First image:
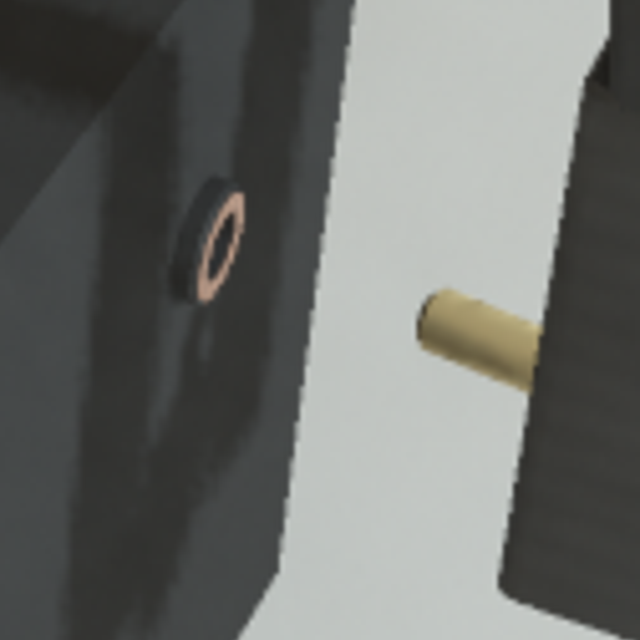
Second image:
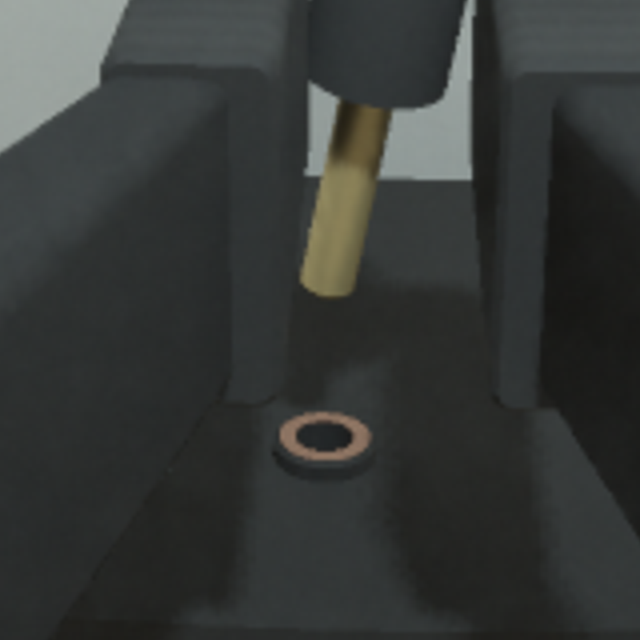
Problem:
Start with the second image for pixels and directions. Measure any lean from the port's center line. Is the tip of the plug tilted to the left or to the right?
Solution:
The tip is tilted to the left.
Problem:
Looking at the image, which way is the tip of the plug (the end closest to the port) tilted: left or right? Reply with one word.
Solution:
left
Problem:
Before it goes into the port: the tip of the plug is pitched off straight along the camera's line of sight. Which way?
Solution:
Away from the lens
